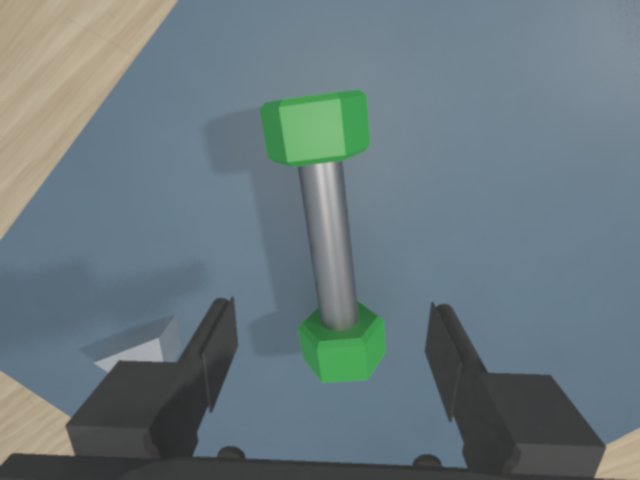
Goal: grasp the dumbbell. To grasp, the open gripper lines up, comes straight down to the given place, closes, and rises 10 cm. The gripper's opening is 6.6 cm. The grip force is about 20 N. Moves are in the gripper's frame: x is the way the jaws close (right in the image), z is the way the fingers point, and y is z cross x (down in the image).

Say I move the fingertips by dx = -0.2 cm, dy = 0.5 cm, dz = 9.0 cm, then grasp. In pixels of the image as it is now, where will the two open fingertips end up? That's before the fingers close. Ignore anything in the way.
(273, 241) and (387, 243)

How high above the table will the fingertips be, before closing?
2.0 cm

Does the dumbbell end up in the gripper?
Yes
